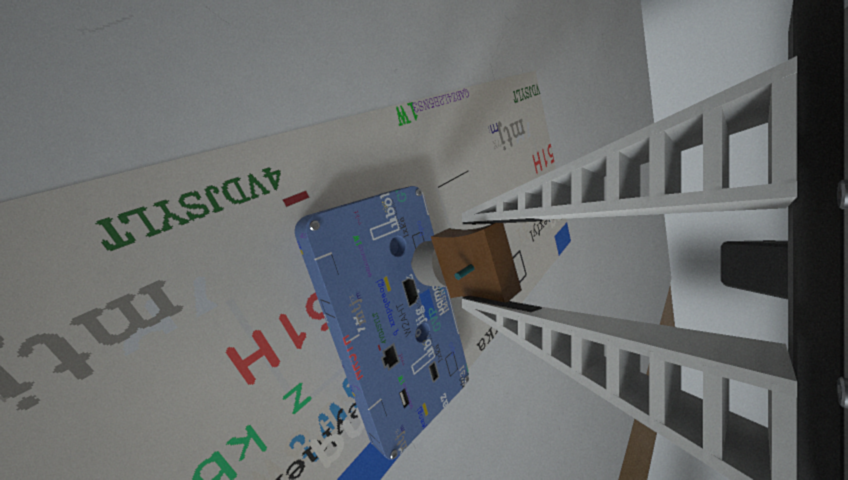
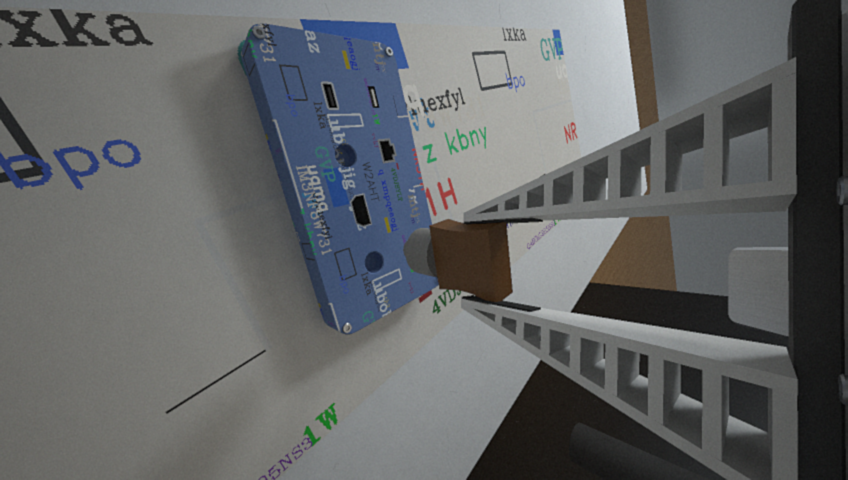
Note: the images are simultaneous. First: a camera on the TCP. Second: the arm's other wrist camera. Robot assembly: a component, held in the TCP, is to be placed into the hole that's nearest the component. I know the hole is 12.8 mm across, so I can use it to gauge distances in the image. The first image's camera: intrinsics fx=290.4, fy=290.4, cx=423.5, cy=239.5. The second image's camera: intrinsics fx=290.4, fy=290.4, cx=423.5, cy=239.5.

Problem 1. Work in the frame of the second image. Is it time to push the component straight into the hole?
No. Swing the component's back end 4° toward the top of the picture and 3° to the near side, pivoting on its tip. Shift the component 9.3 mm toward the bottom of the picture and 5.6 mm to the near side. Then slide it straight in.
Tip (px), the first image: (419, 263)
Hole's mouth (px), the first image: (398, 246)
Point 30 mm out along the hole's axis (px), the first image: (429, 247)
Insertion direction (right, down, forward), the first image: [-0.67, 0.00, 0.75]
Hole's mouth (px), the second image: (374, 262)
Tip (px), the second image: (411, 249)
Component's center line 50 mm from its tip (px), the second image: (488, 261)
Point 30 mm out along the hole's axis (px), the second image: (404, 265)
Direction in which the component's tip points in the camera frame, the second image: [-0.68, -0.08, 0.73]
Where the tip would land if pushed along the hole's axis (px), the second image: (383, 248)
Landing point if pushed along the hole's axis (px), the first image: (390, 260)
